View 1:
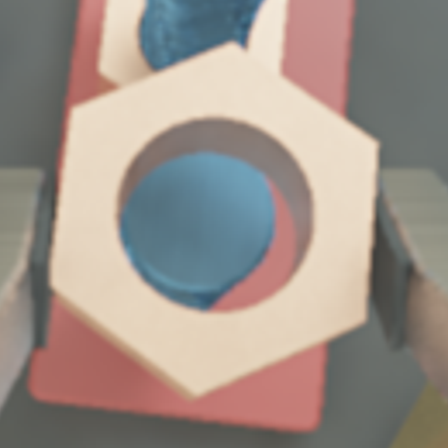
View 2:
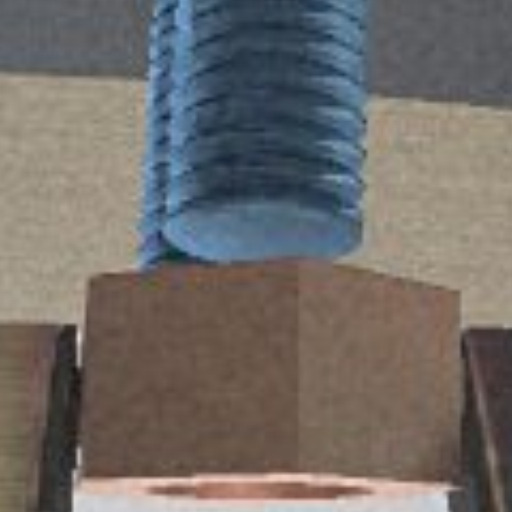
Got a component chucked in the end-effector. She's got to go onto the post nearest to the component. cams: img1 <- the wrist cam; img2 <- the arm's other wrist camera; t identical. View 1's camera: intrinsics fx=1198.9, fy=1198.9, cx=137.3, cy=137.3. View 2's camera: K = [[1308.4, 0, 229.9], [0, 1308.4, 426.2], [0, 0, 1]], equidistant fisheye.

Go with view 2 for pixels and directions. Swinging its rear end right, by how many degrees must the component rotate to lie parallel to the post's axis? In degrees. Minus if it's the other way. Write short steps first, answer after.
Leading end at [260, 305]
20 mm back along its center line: [259, 488]
If it were straight, that would be at [252, 487]
The difference has a component of 7.8 px right
At about 9.36 px/mm, that's 7.8 / 9.36 = 0.8 mm
Its rear end leans asin(0.8 / 20) = 2° that way, so its leading end points left
Answer: -2

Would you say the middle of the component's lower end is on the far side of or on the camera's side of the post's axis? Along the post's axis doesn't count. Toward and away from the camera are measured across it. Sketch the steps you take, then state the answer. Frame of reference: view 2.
Leading end at [260, 305], post at [262, 241]
Gap along the axis ≈ 8.9 mm
Pushed straight on, it lands at [264, 227]
Its miss has a component of 13.6 px towards the camera
Scale that way ≈ 2.57 px/mm
Offset = 13.6 / 2.57 = 5.3 mm
Answer: camera's side

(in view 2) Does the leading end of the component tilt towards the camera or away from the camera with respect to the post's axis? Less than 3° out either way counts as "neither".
neither

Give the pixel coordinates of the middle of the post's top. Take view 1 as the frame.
[199, 213]

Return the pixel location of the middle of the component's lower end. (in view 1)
[206, 240]

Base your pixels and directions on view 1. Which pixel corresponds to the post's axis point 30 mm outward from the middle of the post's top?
[221, 172]

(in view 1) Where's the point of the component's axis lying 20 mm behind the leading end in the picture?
[215, 213]

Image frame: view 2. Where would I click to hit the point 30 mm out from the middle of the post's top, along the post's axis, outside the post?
[250, 502]

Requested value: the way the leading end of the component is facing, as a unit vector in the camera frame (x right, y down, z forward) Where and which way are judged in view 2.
[0.01, -0.99, 0.13]

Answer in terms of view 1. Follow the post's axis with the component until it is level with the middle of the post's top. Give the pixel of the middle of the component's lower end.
[200, 248]

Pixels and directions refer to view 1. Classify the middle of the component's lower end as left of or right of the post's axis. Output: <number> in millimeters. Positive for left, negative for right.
-0.1

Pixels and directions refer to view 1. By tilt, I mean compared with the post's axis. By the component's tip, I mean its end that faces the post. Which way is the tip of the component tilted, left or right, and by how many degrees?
Right, 2 degrees

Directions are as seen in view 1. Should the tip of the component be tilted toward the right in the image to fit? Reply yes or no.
no
